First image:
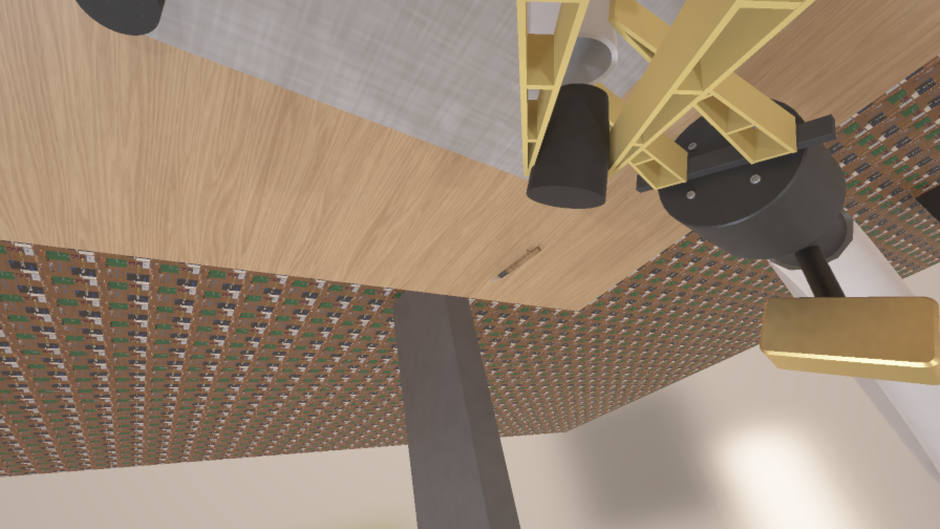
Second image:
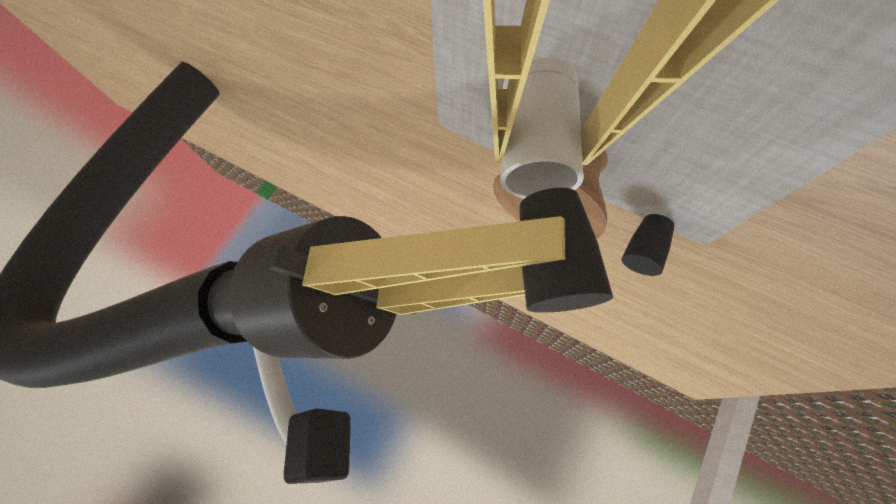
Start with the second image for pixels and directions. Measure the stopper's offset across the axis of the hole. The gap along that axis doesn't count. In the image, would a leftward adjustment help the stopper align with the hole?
Yes
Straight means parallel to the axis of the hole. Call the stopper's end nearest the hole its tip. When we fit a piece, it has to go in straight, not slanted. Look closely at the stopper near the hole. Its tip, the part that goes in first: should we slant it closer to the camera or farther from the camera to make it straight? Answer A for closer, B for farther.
B
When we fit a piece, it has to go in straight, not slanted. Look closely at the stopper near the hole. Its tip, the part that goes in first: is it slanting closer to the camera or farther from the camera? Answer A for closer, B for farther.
A
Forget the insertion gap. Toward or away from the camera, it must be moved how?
Away from the camera
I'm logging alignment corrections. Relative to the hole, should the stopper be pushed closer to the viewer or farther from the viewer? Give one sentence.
It should be pushed farther from the viewer.
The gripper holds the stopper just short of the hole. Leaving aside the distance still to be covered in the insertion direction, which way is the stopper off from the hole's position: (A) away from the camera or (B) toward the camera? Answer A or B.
B
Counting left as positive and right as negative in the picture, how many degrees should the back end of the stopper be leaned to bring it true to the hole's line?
8.9°
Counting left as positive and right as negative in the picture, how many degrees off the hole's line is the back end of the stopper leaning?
-8.9°
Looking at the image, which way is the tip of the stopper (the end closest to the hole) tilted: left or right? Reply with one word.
left
